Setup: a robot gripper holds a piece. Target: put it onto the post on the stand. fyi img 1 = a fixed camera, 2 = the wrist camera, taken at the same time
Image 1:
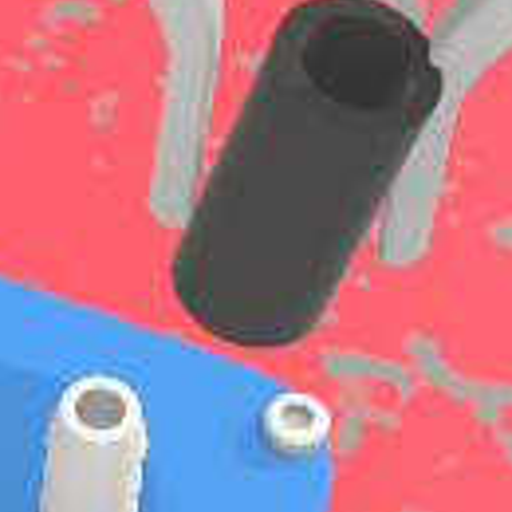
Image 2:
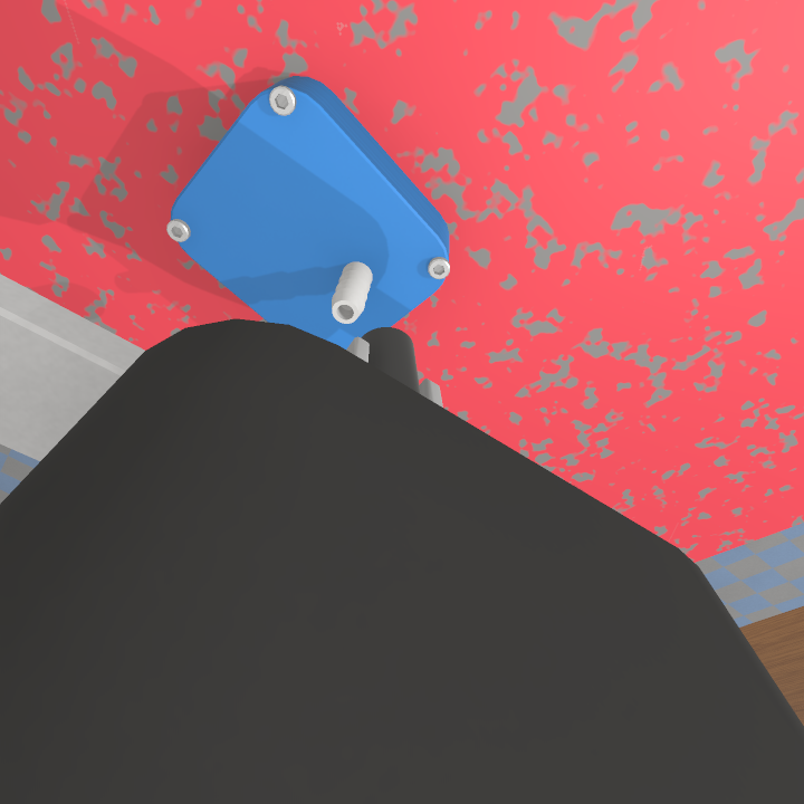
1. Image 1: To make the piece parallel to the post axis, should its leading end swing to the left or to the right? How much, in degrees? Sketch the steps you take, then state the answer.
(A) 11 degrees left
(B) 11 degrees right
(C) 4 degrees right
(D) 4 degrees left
Leading end at (247, 283)
30 mm back along its center line: (357, 65)
If it were straight, that would be at (287, 51)
The difference has a component of 71.1 px to the right
At about 12.94 px/mm, that's 71.1 / 12.94 = 5.5 mm
Its back end leans asin(5.5 / 30) = 11° that way, so its leading end points to the left
Answer: B
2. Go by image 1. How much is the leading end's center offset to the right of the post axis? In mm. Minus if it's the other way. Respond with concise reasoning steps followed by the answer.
Leading end at (247, 283), post at (100, 409)
Gap along the axis ≈ 14.1 mm
Pushed straight on, it lands at (230, 379)
Its miss has a component of 124.7 px to the right
Scale that way ≈ 11.46 px/mm
Offset = 124.7 / 11.46 = 10.9 mm
Answer: 10.9
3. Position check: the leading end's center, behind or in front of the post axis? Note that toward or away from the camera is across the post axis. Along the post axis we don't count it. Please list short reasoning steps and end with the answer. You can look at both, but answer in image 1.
Image 1: leading end at (247, 283), post at (100, 409)
Image 2: leading end at (385, 349), post at (345, 312)
Let g be the gap along the axis, d the offset away from image 1's camera, and s the offset to the right in image 1
s ≈ 10.9 mm
In image 1 it looks 12.1 mm out along the axis: 0.57 g + 0.82 d - 0.03 s = 12.1
In image 2 it looks 5.2 mm out along the axis: 0.53 g - 0.83 d + 0.19 s = 5.2
Solving: g = 14.2 mm, d = 5.3 mm
Answer: behind
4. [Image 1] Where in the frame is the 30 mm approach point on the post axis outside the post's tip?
(126, 195)
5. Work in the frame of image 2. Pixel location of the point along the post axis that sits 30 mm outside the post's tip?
(321, 382)
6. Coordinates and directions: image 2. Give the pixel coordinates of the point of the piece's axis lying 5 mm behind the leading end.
(386, 363)
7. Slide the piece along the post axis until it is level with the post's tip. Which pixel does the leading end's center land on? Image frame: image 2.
(391, 319)
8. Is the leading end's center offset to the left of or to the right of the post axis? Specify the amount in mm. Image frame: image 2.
11.9 mm right
